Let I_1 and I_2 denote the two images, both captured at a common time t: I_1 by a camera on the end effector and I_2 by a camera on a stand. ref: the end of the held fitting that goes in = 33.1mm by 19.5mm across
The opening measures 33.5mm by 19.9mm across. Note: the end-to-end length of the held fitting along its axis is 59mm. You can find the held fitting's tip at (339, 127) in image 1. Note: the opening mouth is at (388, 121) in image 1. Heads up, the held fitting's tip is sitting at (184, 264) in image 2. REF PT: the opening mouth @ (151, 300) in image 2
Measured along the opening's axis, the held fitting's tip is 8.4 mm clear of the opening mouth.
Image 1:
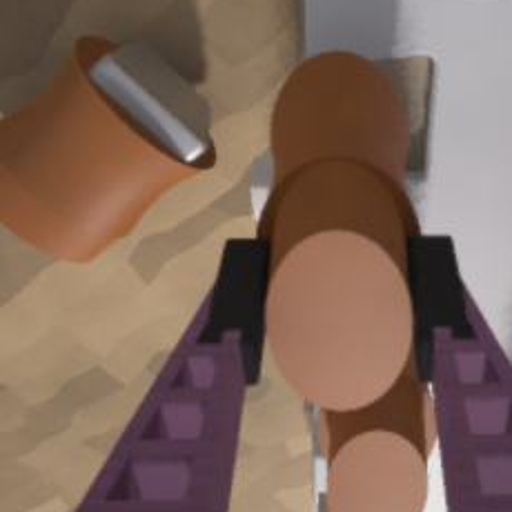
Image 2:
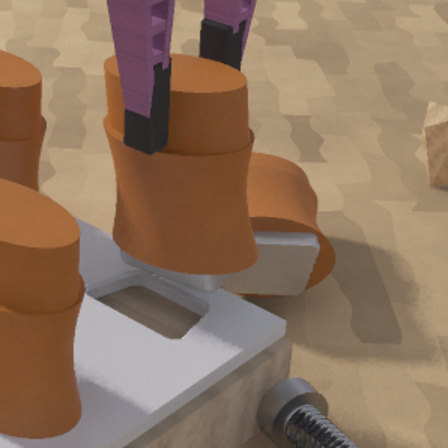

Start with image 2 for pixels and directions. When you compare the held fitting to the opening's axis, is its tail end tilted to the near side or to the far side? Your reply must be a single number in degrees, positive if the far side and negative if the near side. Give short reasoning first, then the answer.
Tip at (184, 264)
50 mm back along its center line: (174, 103)
If it were straight, that would be at (195, 104)
The difference has a component of 1.6 px to the far side
At about 1.52 px/mm, that's 1.6 / 1.52 = 1.1 mm
Its tail end leans asin(1.1 / 50) = 1° that way, so its tip points to the near side
Answer: +1
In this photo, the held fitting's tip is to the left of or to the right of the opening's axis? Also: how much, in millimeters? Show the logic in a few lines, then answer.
Tip at (184, 264), opening at (151, 300)
Gap along the axis ≈ 8.4 mm
Pushed straight in, it lands at (182, 289)
Its miss has a component of 31.1 px right
Scale that way ≈ 3.55 px/mm
Offset = 31.1 / 3.55 = 8.8 mm
Answer: Right, 8.8 mm
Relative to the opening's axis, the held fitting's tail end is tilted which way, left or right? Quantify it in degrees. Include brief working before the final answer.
Tip at (184, 264)
50 mm back along its center line: (174, 103)
If it were straight, that would be at (195, 104)
The difference has a component of 20.4 px left
At about 3.77 px/mm, that's 20.4 / 3.77 = 5.4 mm
Its tail end leans asin(5.4 / 50) = 6° that way, so its tip points right
Answer: Left, 6 deg
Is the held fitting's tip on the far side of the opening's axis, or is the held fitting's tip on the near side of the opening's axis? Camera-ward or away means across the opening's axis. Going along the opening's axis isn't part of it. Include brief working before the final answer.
Image 2: tip at (184, 264), opening at (151, 300)
Image 1: tip at (339, 127), opening at (388, 121)
Let g be the gap along the axis, d the offset away from image 2's camera, and s the offset to the right in image 2
s ≈ 8.8 mm
In image 2 it looks 11.0 mm out along the axis: 0.84 g + 0.55 d - 0.01 s = 11.0
In image 1 it looks -11.0 mm across the axis (right is positive): -0.83 d - 0.56 s = -11.0
Solving: g = 8.4 mm, d = 7.3 mm
Answer: Far side
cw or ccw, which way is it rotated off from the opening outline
ccw
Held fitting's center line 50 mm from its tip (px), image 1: (339, 289)
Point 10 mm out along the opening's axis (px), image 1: (388, 141)
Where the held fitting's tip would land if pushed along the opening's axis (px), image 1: (341, 110)
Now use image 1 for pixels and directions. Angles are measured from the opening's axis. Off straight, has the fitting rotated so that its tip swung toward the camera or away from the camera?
Toward the camera
